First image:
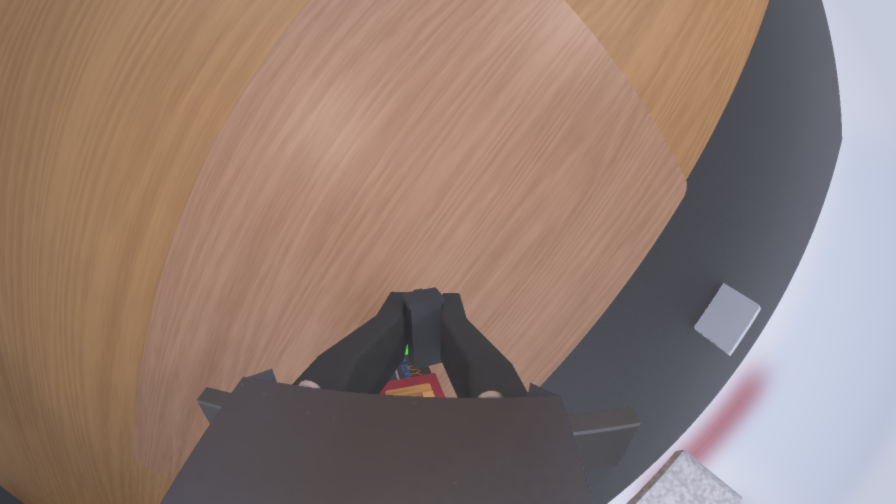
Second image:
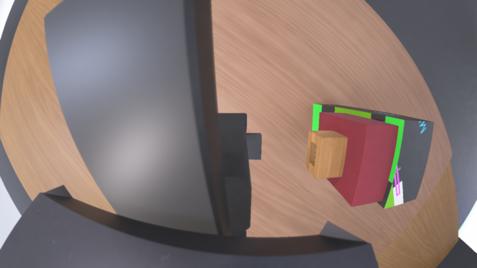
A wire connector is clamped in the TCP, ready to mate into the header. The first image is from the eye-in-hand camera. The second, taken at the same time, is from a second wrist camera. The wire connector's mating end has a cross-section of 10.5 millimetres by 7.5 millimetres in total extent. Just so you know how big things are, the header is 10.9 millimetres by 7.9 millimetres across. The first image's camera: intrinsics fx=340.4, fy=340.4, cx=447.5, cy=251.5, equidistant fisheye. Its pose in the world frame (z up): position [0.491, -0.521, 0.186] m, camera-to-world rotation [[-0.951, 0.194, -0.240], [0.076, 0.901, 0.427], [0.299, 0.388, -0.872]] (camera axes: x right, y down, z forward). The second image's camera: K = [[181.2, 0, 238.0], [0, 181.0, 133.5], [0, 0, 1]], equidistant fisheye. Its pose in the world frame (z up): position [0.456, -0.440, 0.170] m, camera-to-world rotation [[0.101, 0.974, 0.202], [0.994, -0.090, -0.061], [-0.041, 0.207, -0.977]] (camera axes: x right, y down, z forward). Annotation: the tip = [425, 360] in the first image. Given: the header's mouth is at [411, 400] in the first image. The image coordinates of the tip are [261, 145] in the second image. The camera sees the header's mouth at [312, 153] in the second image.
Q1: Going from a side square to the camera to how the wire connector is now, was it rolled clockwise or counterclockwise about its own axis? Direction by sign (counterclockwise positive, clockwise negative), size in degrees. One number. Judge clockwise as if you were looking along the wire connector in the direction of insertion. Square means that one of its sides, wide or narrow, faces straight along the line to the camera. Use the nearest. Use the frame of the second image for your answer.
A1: -10.5
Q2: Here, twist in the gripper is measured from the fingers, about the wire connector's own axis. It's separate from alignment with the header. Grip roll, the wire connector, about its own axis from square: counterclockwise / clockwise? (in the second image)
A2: counterclockwise
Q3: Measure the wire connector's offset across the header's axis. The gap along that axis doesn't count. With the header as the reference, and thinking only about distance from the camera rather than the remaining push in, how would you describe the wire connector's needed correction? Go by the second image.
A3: Further from the camera
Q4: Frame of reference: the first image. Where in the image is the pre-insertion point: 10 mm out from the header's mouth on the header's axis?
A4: [410, 384]
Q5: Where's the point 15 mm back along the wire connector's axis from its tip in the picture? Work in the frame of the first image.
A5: [423, 326]
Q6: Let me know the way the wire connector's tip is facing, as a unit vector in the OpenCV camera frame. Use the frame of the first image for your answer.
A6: [-0.01, 0.93, 0.36]
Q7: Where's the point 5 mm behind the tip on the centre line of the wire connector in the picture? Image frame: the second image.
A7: [249, 145]
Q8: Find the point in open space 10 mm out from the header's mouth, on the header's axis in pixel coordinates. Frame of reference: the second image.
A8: [293, 154]
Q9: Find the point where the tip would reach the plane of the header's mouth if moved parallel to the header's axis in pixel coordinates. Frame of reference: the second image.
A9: [317, 145]
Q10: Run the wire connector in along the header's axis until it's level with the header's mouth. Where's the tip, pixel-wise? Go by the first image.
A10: [427, 405]
